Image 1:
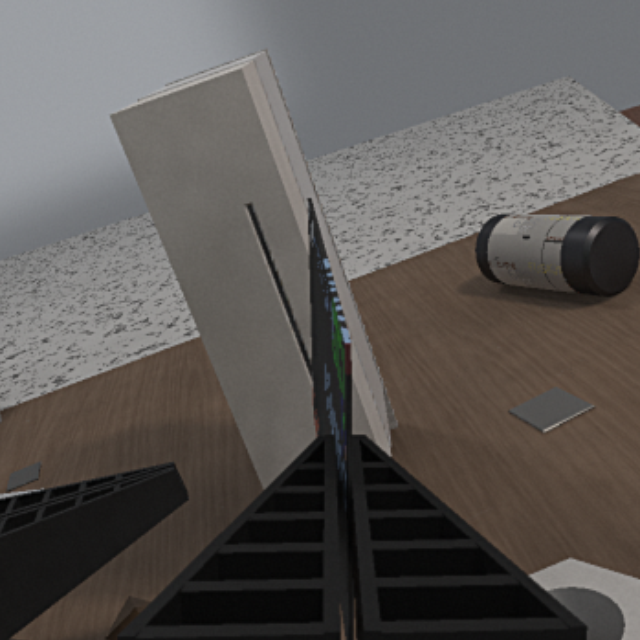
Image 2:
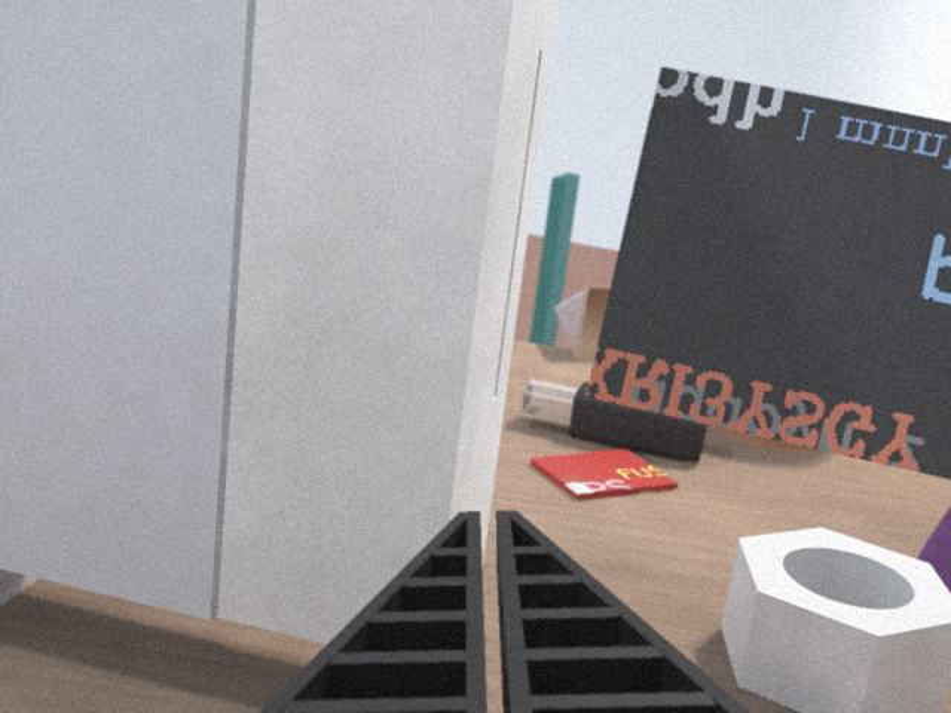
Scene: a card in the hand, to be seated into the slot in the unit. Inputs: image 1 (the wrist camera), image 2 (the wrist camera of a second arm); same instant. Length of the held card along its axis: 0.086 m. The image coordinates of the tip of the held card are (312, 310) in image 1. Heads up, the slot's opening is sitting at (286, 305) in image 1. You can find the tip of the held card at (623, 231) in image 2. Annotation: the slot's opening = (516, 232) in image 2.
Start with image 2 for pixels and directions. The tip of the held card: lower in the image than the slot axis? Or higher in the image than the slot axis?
higher

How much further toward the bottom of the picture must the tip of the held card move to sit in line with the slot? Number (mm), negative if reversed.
+2.9

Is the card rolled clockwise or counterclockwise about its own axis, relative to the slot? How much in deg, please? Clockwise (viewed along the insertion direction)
18 degrees clockwise

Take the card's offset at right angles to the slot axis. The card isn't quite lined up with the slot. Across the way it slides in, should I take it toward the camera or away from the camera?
toward

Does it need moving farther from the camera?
No.

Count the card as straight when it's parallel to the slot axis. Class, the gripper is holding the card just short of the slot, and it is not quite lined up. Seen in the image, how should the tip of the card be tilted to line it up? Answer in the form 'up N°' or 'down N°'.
down 3°

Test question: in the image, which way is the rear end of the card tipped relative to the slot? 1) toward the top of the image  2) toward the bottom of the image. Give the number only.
2

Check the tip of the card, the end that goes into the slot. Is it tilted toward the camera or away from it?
Toward the camera

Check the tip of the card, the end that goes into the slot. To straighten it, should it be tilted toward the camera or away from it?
Away from it
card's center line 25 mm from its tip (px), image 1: (320, 351)
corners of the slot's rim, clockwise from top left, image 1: (247, 210), (252, 208), (322, 394), (317, 396)
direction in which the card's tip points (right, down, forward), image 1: [-0.08, -0.35, 0.93]
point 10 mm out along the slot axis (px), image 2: (579, 243)
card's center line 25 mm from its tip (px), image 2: (779, 264)
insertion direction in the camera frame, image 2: [-0.96, -0.18, 0.20]
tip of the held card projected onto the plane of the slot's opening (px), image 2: (527, 216)
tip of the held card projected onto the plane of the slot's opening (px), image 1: (313, 291)
